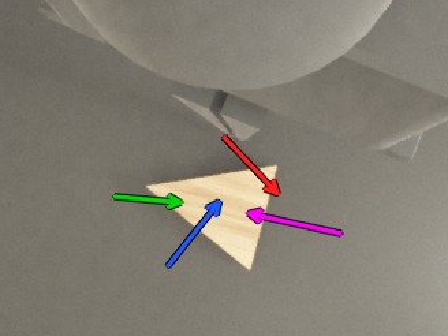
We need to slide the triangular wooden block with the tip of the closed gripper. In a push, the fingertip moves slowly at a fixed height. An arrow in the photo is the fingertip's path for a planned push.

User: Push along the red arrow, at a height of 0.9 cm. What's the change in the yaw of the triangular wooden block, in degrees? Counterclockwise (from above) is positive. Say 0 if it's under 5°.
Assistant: -27
